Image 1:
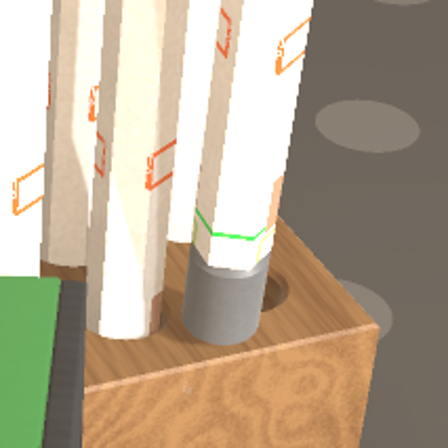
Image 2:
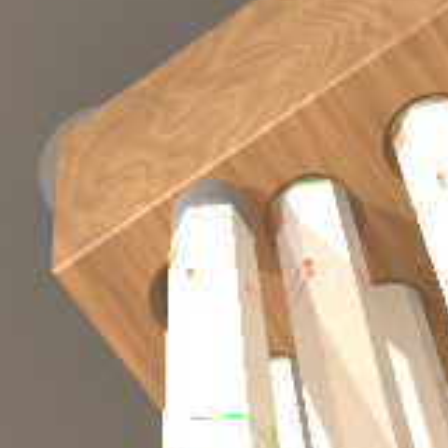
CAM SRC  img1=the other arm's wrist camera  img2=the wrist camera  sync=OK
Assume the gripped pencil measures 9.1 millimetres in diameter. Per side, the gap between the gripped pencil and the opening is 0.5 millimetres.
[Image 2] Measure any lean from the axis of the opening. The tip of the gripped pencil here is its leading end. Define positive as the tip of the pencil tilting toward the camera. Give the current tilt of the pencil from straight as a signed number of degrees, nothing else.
-9
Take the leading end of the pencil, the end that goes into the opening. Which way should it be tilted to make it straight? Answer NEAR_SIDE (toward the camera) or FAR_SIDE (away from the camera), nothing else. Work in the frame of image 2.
NEAR_SIDE
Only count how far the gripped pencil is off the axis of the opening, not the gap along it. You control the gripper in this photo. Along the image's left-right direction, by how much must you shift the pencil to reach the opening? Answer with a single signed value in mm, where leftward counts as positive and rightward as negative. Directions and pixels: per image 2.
+2.4 mm
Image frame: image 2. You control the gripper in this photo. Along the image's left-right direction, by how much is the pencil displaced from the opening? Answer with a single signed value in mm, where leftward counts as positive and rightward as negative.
-2.4 mm
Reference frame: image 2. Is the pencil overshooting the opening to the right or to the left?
right
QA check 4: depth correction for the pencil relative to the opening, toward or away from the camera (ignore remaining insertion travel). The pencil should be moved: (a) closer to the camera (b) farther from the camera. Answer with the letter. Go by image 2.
b
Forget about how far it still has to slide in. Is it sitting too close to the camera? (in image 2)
Yes
